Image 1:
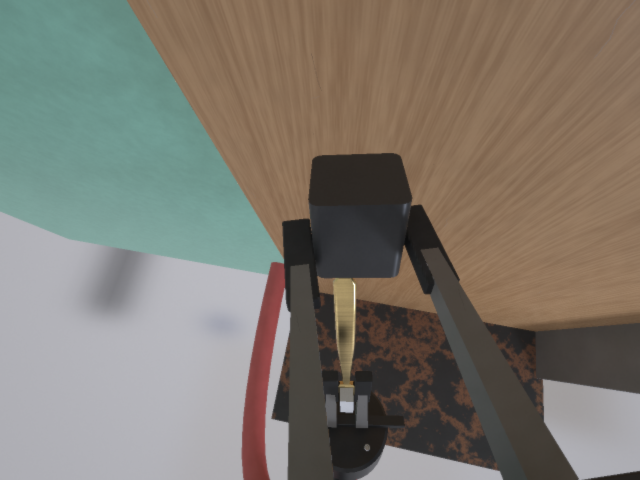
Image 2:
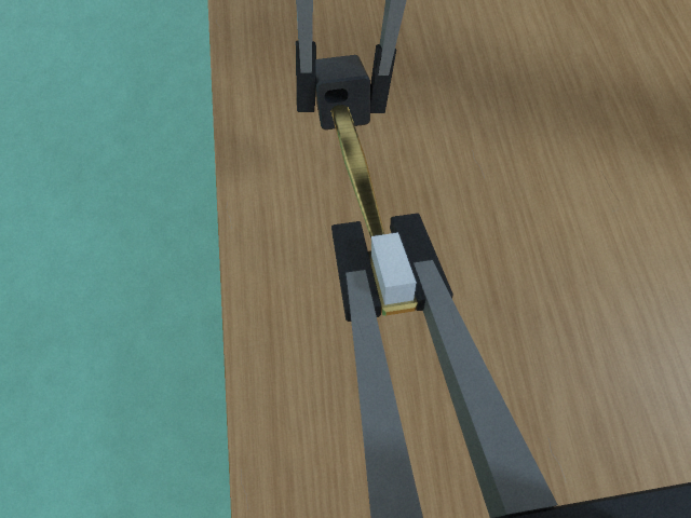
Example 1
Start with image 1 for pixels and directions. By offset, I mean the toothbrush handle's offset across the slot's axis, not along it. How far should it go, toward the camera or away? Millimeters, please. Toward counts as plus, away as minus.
+1.6 mm
